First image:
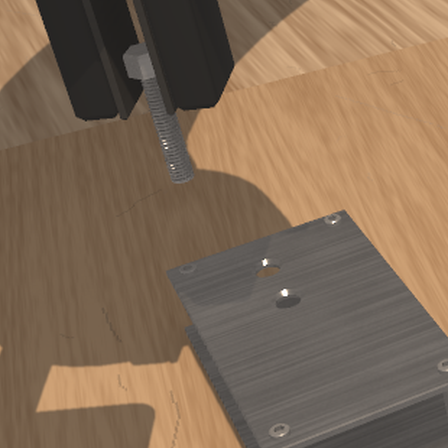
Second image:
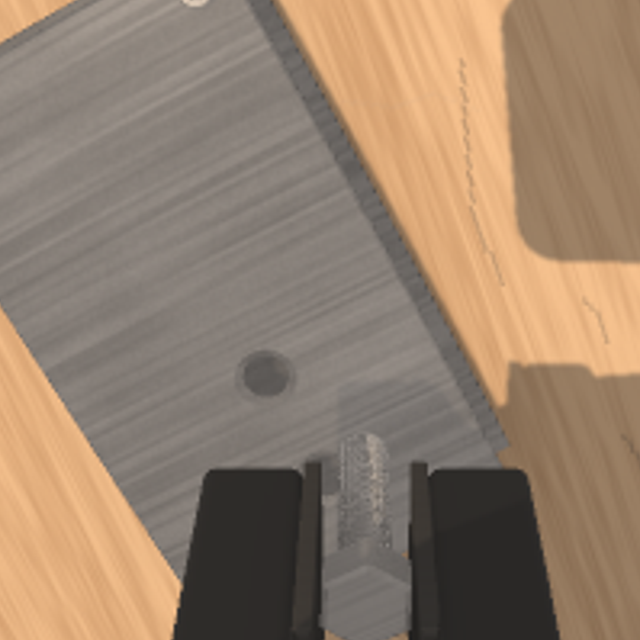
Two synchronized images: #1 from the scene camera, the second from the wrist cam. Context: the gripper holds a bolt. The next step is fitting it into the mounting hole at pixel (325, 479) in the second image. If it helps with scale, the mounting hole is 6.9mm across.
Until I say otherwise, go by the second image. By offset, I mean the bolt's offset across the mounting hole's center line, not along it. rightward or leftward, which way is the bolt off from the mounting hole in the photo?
rightward
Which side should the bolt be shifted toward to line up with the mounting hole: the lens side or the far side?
the far side
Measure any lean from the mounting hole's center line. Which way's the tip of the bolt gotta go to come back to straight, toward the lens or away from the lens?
Away
